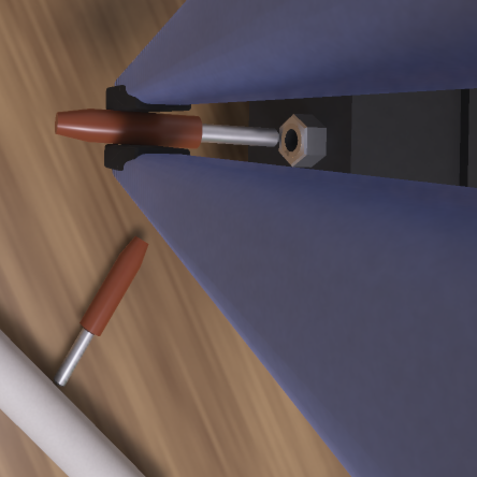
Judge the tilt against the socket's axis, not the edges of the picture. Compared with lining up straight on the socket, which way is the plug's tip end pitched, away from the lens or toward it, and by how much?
Toward the lens, 5°
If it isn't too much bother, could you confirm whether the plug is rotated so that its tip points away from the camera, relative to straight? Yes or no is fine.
No
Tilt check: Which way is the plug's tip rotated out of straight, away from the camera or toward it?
The tip is rotated 5° toward the camera.
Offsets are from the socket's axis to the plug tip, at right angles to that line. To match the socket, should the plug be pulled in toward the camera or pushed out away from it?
Pulled in
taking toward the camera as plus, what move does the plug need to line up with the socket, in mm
+5.2 mm
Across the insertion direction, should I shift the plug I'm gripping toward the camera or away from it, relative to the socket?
I should shift it toward the camera.
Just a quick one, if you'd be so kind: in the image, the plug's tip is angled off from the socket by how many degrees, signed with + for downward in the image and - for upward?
+2°
